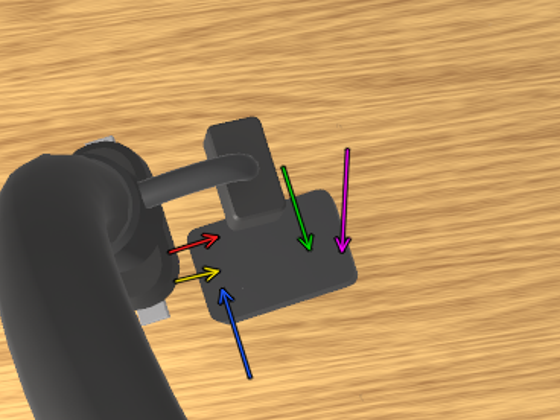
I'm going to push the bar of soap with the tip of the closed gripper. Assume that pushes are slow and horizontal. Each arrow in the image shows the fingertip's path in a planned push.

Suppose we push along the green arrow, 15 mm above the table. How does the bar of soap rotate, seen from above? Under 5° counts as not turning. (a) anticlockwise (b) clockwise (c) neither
b
